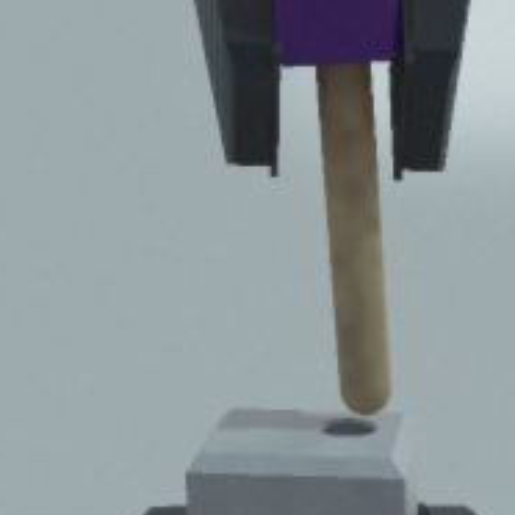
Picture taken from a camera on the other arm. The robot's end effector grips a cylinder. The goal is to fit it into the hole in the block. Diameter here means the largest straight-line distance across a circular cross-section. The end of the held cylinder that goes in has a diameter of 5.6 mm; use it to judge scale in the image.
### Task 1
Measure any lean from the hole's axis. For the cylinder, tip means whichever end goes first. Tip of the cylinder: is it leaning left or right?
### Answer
Right.
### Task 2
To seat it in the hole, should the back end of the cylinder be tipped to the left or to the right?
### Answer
right
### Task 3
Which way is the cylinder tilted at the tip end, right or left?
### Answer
Right
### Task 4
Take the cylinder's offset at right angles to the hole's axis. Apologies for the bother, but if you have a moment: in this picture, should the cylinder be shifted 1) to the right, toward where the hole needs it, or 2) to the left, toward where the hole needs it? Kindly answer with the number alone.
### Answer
2
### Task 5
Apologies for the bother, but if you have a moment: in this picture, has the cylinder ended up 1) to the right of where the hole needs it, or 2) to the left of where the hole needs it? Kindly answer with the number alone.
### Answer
1
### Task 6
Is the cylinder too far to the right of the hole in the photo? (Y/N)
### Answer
Y
